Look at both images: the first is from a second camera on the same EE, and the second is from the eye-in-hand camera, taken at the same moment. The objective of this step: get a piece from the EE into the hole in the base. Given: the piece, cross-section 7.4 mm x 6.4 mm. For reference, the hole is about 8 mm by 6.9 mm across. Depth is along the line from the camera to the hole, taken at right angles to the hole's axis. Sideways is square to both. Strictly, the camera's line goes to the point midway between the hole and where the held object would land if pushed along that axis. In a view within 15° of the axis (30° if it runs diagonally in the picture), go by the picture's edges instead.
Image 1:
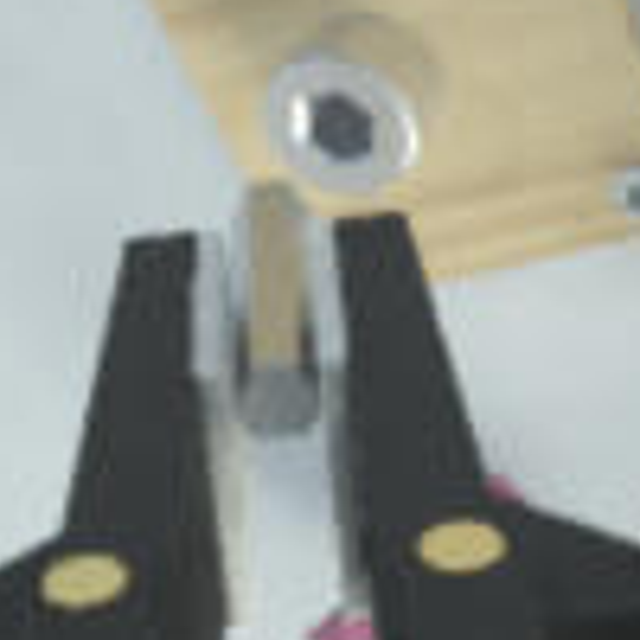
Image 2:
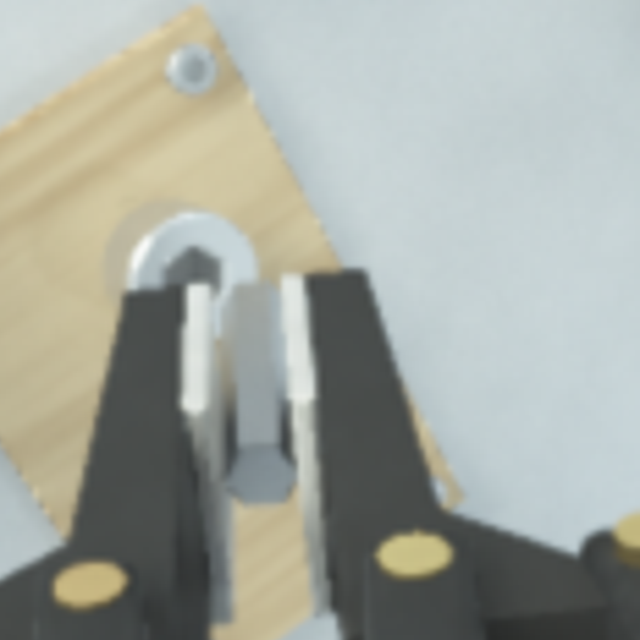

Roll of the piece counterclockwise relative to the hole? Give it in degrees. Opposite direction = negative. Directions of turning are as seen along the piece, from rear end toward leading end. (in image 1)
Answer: -21
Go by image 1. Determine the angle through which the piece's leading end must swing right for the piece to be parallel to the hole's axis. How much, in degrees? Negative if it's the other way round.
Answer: 14
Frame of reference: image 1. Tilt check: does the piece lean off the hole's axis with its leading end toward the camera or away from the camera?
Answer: away
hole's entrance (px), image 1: (335, 129)
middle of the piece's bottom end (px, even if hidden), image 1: (271, 211)
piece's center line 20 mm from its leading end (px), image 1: (275, 310)
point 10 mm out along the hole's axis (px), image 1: (297, 182)
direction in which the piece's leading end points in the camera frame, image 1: [-0.05, -0.43, 0.90]
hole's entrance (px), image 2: (195, 281)
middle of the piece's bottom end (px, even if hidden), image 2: (254, 307)
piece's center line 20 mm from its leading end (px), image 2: (258, 395)
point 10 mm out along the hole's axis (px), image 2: (230, 300)
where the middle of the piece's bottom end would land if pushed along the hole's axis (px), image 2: (200, 278)
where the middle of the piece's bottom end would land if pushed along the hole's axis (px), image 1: (329, 130)
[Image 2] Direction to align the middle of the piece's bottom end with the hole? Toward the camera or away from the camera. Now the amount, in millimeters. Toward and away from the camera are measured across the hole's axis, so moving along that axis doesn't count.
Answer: 0.3 mm toward
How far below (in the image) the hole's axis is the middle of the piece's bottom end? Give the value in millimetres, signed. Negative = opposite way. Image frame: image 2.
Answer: -0.6
